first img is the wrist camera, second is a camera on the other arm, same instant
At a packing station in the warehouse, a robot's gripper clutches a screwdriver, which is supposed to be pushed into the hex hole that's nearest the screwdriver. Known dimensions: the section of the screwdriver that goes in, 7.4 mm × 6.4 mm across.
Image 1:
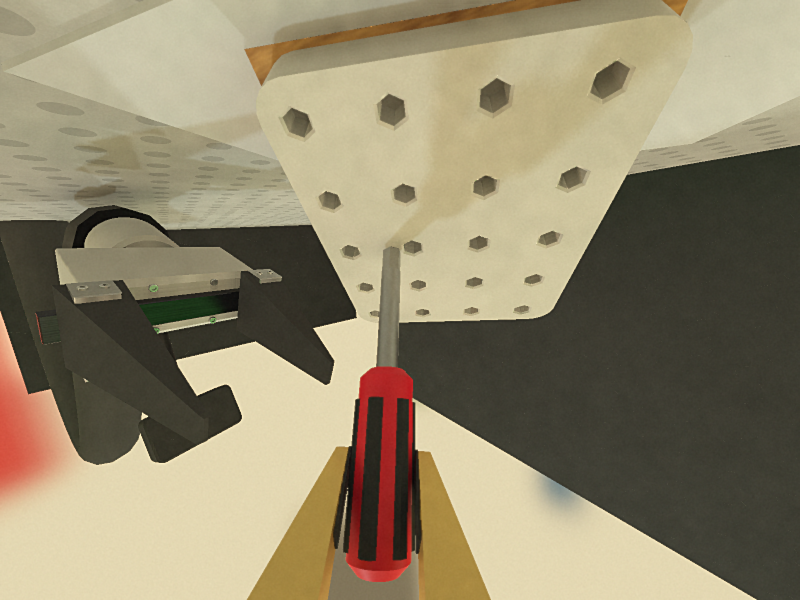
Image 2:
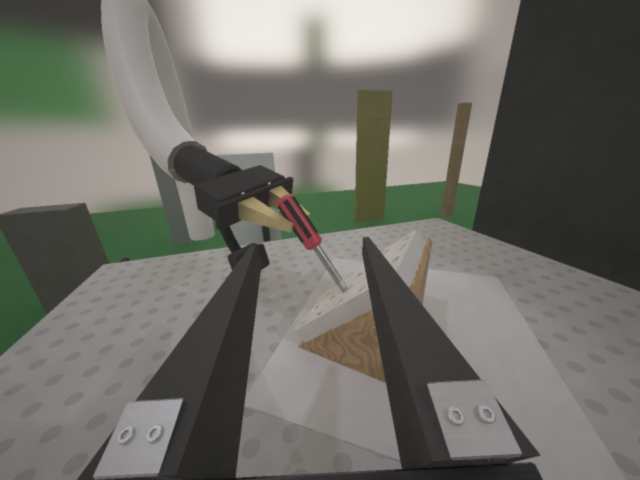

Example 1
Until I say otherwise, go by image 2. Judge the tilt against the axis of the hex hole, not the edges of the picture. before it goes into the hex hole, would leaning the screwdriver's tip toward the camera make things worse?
no
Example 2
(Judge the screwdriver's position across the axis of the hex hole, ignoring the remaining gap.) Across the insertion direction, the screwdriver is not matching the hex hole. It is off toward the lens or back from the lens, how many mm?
Toward the lens, 6.1 mm.
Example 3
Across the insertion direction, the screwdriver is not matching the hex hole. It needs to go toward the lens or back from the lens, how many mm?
Back from the lens, 6.1 mm.
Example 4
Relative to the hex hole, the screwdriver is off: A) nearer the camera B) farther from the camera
A
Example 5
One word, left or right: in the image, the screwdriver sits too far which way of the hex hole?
left
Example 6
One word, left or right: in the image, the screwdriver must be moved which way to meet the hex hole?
right
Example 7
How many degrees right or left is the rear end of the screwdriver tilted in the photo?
5° right.
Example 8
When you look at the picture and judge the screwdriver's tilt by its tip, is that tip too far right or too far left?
The tip is too far left.
